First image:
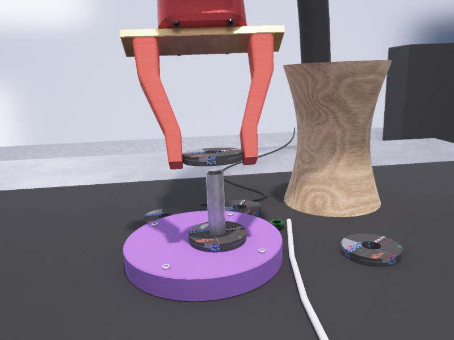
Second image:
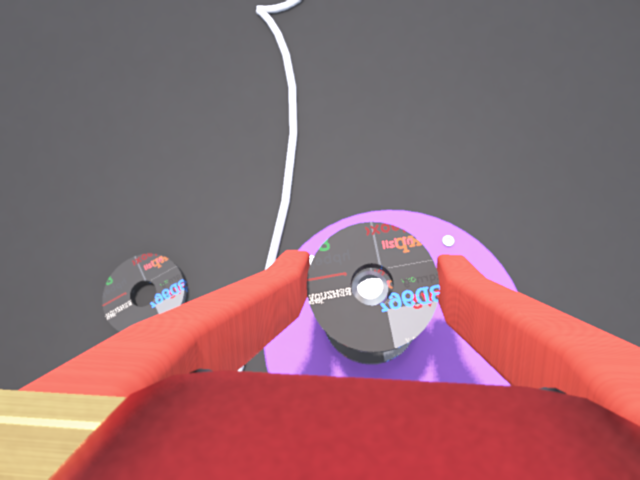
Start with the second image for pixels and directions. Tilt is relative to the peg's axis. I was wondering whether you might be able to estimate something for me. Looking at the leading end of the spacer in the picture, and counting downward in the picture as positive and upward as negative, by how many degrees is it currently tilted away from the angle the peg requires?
-3°

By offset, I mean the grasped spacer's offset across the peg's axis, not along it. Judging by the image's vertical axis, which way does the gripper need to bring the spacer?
Up

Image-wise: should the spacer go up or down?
Up

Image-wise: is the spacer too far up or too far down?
Too far down
